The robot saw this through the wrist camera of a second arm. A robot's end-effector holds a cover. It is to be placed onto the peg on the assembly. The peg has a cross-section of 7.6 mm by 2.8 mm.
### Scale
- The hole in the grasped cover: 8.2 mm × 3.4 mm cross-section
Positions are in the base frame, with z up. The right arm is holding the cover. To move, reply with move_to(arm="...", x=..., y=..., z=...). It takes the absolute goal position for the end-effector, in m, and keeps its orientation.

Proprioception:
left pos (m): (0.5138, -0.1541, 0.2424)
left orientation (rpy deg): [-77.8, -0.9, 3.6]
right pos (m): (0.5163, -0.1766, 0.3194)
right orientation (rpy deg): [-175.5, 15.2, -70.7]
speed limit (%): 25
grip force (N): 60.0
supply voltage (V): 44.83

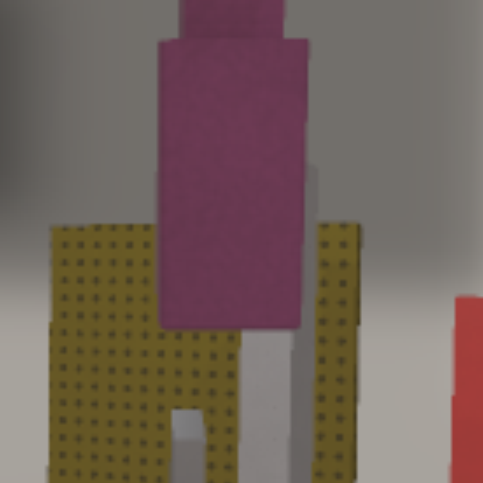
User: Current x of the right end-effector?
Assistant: 0.5163
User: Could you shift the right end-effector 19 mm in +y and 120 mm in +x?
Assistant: move_to(arm="right", x=0.6363, y=-0.1576, z=0.3194)
